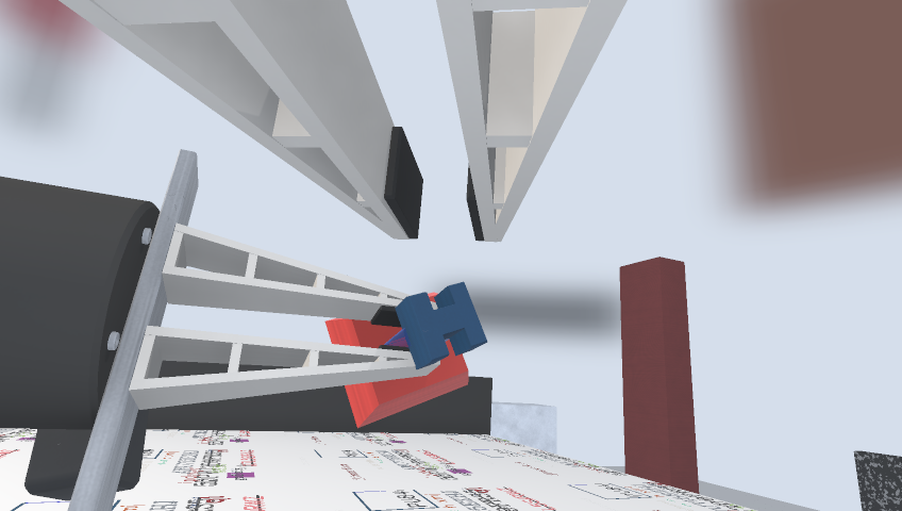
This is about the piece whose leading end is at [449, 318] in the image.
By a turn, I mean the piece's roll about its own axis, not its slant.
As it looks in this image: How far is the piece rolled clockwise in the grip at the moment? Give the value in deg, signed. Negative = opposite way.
-22
